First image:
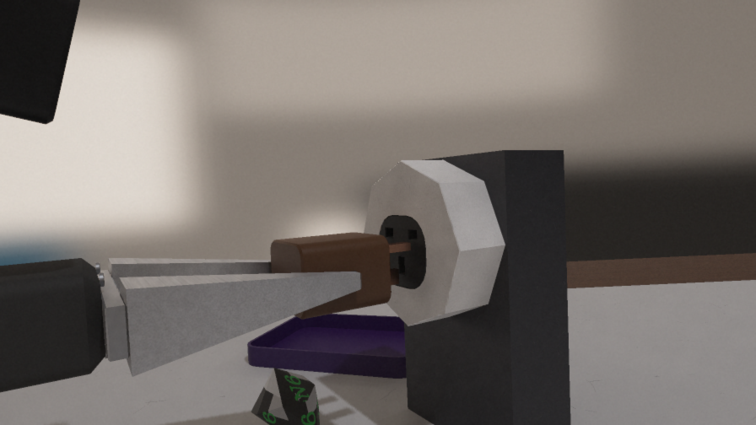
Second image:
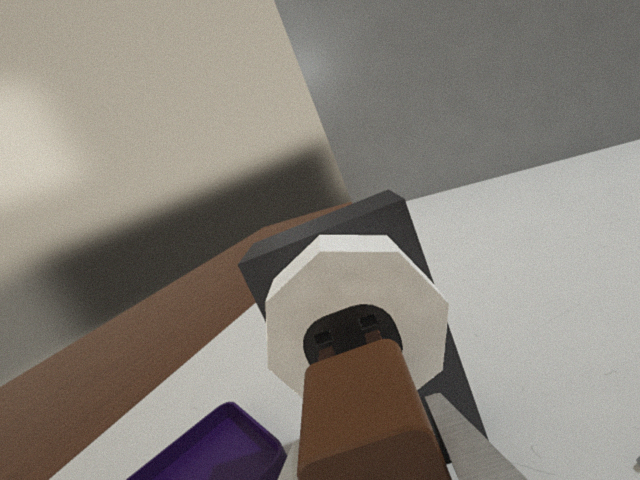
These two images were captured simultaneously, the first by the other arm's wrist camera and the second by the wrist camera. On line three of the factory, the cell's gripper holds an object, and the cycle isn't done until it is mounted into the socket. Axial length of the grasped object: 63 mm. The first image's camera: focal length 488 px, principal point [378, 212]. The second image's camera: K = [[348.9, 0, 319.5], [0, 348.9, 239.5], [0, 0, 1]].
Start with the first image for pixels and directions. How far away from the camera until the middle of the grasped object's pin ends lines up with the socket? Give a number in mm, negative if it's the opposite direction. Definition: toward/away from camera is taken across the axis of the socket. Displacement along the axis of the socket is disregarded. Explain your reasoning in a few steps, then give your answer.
The first image: tip at [396, 262], socket at [401, 251]
The second image: tip at [357, 360], socket at [352, 347]
Let g be the gap along the axis, d the offset away from the first image's camera, and s the offset downward in the first image
s ≈ 5.3 mm
In the first image it looks 2.9 mm out along the axis: 0.83 g + 0.56 d - 0.01 s = 2.9
In the second image it looks 1.0 mm across the axis (right is positive): -0.92 d + 0.38 s = 1.0
Solving: g = 2.8 mm, d = 1.1 mm
Final answer: -1.1
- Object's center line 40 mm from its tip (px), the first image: [329, 271]
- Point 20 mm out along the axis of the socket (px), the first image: [369, 255]
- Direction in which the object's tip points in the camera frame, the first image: [0.85, -0.06, 0.52]
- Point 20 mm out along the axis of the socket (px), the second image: [357, 374]
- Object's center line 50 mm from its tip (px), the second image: [372, 452]
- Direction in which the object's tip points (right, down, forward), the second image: [0.01, -0.25, 0.97]
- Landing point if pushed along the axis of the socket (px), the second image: [356, 357]
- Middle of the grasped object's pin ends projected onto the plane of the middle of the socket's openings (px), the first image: [401, 261]
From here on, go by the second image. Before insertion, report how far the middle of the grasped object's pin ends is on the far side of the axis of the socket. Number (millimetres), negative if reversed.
5.3
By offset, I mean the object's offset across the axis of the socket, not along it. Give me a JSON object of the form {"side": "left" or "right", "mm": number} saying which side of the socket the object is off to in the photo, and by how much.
{"side": "right", "mm": 1.0}
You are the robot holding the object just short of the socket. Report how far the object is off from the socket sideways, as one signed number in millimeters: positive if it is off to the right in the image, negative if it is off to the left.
+1.0 mm
